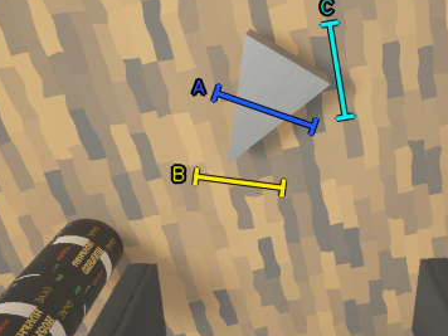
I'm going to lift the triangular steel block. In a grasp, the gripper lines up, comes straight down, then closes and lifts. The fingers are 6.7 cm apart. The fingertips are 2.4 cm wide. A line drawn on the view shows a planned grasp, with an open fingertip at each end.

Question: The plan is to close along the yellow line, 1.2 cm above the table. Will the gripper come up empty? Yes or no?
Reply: Yes
